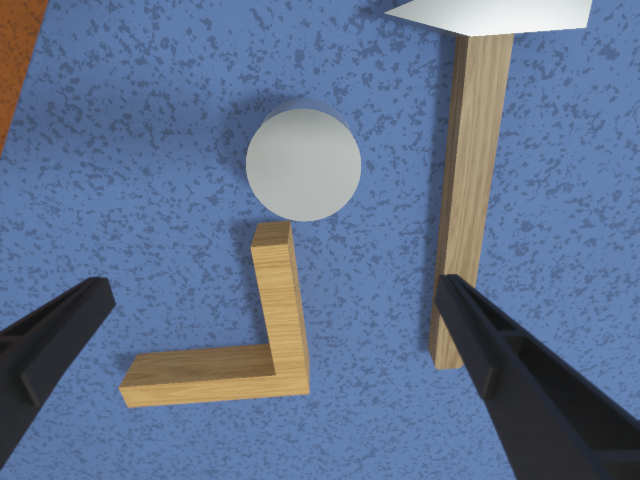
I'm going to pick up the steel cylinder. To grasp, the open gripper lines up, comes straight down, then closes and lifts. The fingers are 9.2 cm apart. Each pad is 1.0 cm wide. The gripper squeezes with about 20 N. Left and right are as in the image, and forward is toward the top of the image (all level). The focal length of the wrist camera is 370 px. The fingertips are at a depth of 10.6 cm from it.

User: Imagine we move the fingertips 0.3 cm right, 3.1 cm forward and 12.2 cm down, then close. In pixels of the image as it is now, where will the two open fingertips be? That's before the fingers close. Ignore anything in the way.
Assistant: (212, 110) and (383, 110)

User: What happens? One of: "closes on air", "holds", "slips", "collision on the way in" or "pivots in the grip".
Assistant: slips

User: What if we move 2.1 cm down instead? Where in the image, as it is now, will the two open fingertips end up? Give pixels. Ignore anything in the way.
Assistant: (143, 254) and (417, 252)

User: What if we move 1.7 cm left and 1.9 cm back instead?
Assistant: (72, 343) and (372, 339)

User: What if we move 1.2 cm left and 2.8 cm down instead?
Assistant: (117, 244) and (380, 243)

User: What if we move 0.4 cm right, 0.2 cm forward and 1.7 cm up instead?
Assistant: (95, 325) and (474, 321)

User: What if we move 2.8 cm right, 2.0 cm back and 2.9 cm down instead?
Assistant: (237, 287) and (478, 285)
